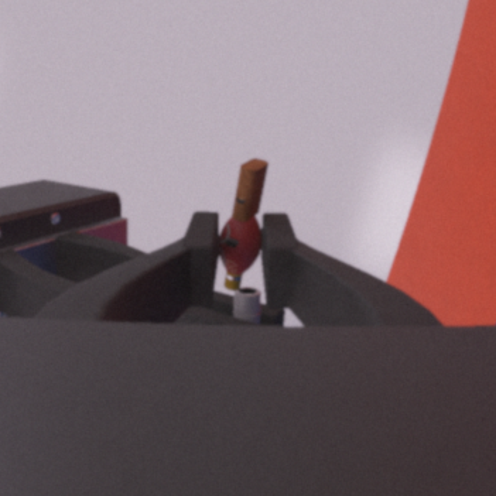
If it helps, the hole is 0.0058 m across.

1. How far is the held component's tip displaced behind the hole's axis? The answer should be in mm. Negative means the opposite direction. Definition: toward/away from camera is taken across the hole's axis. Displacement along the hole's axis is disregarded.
-10.3
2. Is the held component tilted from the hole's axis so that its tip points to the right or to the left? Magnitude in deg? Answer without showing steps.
Left, 8.7 degrees
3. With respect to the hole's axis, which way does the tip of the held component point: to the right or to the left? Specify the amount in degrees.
Left, 8.7 degrees
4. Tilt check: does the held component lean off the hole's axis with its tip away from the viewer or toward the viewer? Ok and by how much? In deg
Away, 10.7 degrees
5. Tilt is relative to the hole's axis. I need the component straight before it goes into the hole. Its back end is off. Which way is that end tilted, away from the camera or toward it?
Toward the camera.
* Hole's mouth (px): (247, 290)
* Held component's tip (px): (231, 286)
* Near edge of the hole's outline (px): (247, 293)
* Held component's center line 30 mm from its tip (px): (248, 196)
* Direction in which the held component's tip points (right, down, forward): [-0.16, 0.88, 0.44]
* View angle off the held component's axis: 60.3 degrees
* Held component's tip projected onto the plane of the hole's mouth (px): (231, 301)
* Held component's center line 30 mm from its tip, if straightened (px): (233, 189)
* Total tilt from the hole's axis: 13.8 degrees
